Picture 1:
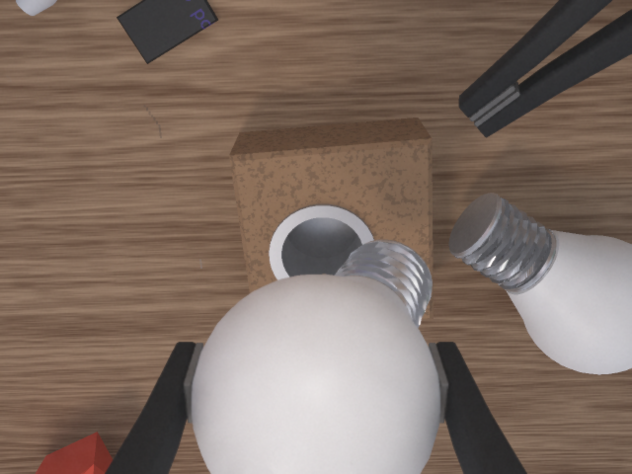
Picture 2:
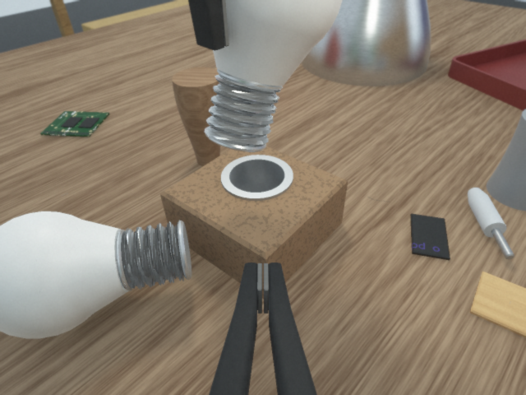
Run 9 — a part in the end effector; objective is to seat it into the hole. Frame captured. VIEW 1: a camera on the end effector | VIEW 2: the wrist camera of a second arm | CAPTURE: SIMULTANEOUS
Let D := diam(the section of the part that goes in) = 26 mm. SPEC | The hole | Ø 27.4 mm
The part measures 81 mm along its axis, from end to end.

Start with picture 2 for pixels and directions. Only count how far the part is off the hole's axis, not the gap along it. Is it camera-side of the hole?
Yes.
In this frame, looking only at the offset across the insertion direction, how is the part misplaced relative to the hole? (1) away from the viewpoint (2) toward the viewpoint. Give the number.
2
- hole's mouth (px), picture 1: (322, 255)
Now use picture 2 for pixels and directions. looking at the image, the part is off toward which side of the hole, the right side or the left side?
the left side
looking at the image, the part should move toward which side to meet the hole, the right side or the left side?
the right side
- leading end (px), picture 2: (235, 140)
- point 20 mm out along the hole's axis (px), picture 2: (255, 139)
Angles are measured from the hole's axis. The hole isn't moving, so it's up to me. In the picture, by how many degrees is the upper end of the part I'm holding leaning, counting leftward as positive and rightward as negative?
-17°
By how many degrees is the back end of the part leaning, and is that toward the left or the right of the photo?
17°, toward the right.
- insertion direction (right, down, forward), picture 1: [0.00, -0.41, 0.91]
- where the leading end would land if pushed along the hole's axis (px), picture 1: (378, 234)
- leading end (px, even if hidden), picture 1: (388, 279)
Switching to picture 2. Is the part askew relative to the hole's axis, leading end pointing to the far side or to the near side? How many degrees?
13° to the near side
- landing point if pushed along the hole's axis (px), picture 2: (240, 199)
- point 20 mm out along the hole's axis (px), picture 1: (323, 284)
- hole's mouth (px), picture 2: (257, 175)
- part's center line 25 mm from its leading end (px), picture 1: (362, 322)
